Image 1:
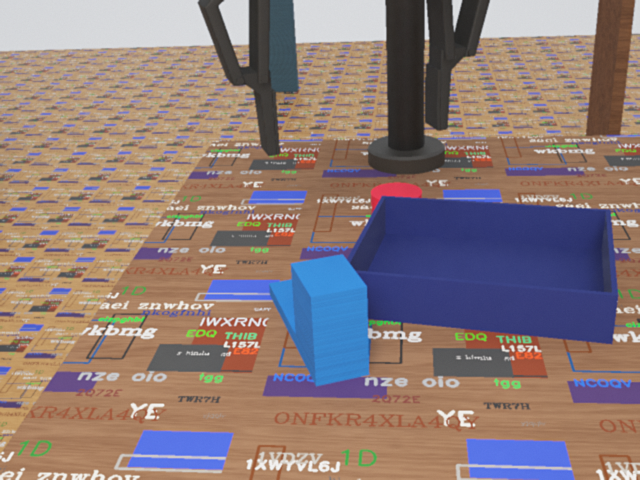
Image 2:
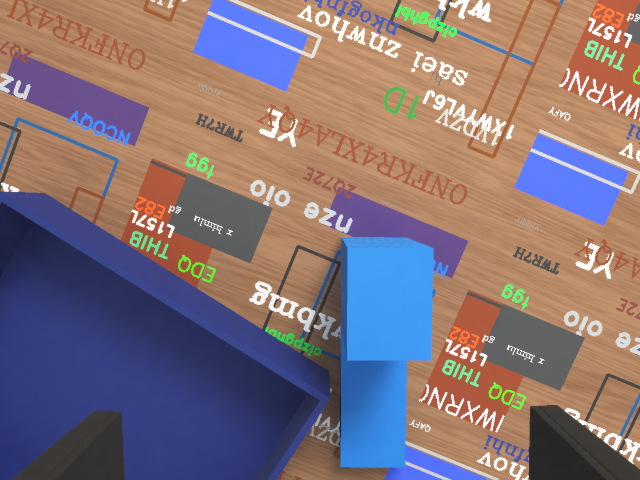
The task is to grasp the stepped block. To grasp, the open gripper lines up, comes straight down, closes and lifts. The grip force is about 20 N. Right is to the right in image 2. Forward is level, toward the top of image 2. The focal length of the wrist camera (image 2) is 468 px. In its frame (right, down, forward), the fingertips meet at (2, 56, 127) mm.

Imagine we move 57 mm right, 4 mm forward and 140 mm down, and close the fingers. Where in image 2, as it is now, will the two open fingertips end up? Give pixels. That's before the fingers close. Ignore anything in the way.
(327, 313) and (521, 310)

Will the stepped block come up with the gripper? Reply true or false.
true

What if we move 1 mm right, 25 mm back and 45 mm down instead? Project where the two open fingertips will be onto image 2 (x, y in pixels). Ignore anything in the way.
(180, 448) and (476, 444)
